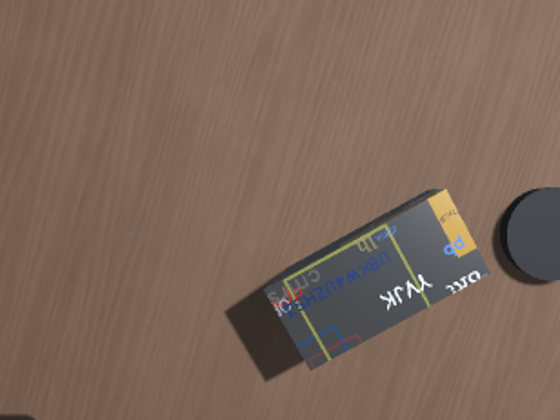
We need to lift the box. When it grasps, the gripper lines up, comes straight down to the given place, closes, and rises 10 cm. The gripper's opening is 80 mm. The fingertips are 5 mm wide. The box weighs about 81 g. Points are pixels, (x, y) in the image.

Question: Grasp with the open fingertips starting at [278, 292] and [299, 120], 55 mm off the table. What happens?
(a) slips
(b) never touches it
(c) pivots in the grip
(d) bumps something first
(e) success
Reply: d
